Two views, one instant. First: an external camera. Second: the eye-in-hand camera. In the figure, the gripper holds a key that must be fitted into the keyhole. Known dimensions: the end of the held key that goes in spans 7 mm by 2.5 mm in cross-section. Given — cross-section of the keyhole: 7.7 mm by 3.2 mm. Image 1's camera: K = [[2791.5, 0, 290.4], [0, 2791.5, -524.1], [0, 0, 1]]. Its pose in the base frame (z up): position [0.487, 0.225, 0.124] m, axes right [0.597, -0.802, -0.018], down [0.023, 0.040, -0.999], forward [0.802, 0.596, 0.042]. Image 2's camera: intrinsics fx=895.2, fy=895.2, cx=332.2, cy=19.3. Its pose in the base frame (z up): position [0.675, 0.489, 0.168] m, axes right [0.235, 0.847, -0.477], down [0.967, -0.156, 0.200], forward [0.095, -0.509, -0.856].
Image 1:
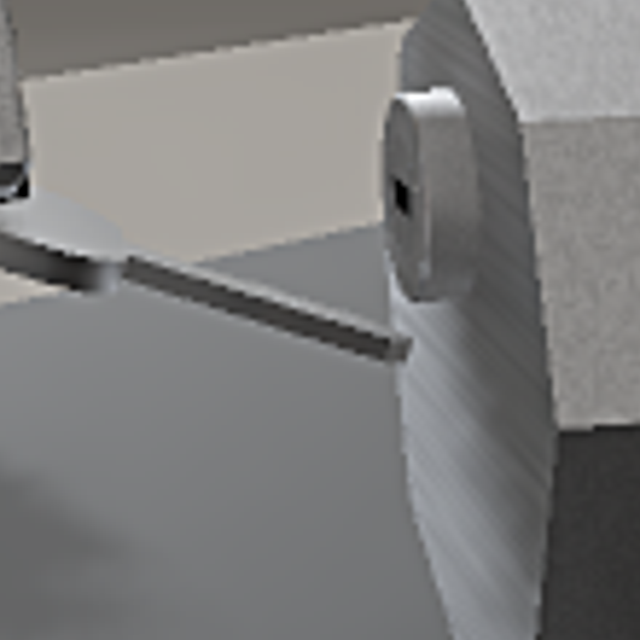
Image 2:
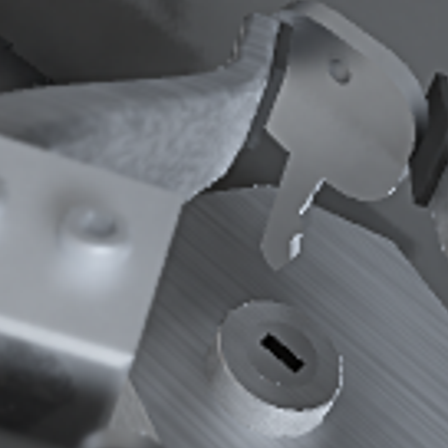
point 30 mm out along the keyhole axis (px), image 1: (128, 213)
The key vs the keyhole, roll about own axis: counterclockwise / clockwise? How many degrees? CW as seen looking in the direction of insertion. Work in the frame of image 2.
clockwise, 1 degree
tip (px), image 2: (276, 263)
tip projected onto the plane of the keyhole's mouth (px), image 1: (429, 348)
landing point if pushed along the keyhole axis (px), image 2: (271, 272)
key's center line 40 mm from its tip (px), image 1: (46, 234)
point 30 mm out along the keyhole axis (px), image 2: (358, 220)
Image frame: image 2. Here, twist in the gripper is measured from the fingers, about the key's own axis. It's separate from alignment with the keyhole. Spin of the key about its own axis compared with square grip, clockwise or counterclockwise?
clockwise
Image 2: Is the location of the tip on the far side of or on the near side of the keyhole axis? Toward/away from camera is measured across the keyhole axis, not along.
far side
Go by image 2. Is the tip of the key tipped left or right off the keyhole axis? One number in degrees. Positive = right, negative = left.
4
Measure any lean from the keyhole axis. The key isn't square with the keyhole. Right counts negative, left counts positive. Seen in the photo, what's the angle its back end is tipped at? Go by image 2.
4°
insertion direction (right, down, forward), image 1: [0.98, -0.01, 0.18]
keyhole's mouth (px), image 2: (282, 353)
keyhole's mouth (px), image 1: (402, 197)
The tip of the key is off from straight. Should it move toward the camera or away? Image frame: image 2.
toward
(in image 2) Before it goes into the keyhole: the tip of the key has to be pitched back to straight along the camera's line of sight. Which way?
Toward the lens
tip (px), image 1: (407, 349)
